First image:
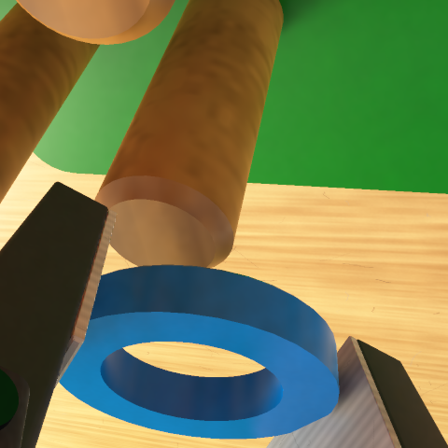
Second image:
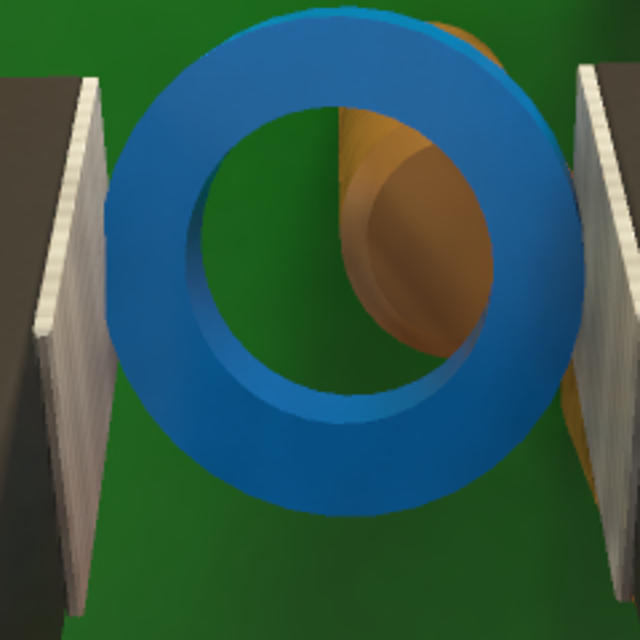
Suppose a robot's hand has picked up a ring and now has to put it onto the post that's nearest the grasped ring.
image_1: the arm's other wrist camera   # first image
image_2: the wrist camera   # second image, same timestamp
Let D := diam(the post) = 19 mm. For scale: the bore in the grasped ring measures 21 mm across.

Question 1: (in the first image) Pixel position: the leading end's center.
(195, 339)
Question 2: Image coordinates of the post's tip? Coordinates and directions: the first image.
(157, 239)
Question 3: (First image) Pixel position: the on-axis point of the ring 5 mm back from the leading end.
(190, 381)
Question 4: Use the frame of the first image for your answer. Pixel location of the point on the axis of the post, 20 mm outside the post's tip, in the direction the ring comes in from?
(104, 394)
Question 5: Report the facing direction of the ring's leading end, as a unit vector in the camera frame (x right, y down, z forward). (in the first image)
[0.12, -0.67, 0.74]
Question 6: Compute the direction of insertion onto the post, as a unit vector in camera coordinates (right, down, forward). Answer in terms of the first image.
[0.24, -0.61, 0.76]
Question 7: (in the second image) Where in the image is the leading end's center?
(347, 243)
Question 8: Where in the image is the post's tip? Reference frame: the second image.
(466, 239)
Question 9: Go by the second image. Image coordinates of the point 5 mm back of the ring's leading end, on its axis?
(338, 262)
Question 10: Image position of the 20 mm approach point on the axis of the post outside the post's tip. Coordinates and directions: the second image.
(490, 317)
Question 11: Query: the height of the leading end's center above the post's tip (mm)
8.8 mm
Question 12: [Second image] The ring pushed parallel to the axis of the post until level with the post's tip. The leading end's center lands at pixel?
(346, 214)
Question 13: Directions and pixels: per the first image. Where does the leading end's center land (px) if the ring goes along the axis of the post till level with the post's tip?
(210, 277)
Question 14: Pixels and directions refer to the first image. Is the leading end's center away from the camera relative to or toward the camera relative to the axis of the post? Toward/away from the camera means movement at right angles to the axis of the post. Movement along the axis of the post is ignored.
away
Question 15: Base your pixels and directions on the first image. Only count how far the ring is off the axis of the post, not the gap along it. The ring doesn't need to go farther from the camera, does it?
No, it doesn't.
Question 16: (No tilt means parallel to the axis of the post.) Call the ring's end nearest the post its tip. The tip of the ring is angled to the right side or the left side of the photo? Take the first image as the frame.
It is angled to the left side.
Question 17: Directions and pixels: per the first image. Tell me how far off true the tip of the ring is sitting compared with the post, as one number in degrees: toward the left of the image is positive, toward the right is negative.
7.4°
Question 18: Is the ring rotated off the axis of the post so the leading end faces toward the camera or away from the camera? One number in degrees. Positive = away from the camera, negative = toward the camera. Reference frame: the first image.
-1.8
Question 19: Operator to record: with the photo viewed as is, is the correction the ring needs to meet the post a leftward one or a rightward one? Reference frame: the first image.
Leftward
